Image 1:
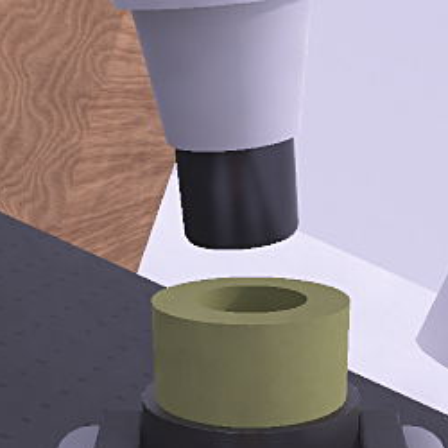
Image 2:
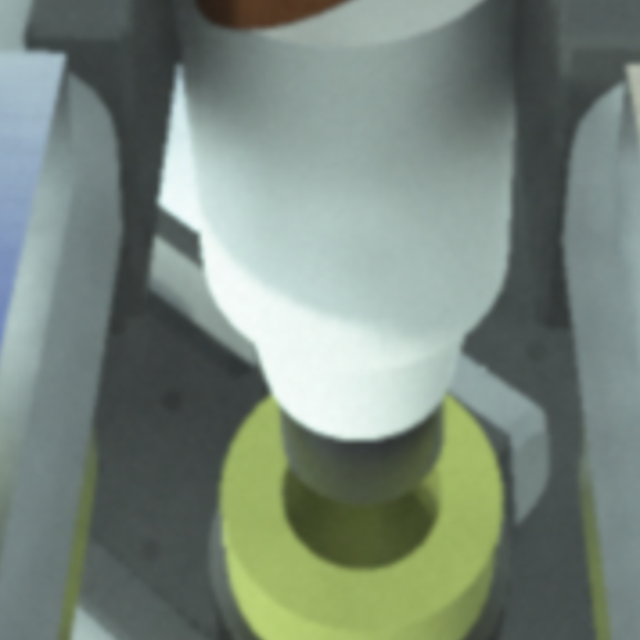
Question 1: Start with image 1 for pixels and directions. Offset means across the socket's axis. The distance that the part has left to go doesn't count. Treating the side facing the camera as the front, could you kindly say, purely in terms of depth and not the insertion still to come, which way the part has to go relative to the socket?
Toward the back
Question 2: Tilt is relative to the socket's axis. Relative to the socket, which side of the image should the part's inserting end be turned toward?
Left
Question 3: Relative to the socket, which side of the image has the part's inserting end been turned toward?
Right
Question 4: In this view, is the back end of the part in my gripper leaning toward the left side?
Yes
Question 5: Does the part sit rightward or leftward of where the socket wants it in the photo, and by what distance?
Leftward, 1 mm
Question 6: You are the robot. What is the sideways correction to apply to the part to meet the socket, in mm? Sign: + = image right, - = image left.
+1 mm
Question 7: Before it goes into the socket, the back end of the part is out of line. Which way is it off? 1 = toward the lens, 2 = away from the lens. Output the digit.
1
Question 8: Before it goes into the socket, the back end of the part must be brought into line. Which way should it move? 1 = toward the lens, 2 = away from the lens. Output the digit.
2
